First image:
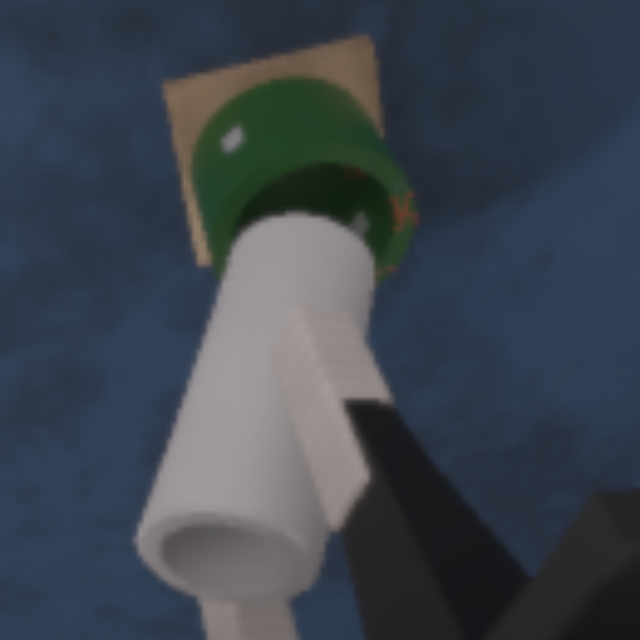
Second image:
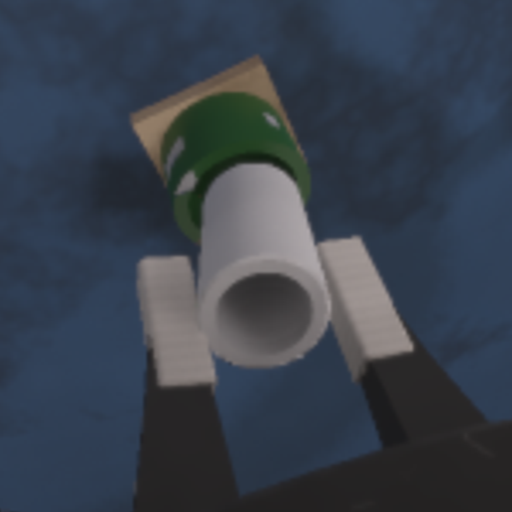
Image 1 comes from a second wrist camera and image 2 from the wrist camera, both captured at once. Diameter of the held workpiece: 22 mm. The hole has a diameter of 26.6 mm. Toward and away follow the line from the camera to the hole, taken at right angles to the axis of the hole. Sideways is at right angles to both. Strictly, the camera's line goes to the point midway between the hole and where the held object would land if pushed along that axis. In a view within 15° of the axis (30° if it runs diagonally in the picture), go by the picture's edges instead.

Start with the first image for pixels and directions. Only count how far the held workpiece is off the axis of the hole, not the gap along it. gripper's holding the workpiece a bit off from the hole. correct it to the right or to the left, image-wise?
to the right

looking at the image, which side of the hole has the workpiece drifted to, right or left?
left

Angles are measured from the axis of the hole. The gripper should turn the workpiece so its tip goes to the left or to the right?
So the tip goes to the left.

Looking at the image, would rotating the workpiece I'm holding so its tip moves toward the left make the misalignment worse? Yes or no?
No

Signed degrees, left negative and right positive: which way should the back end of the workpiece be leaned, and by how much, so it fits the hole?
+22°

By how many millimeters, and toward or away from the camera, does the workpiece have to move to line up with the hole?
1.9 mm away from the camera.

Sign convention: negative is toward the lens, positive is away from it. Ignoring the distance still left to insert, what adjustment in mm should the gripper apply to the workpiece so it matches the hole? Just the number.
1.9

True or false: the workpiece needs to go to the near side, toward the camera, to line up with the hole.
False
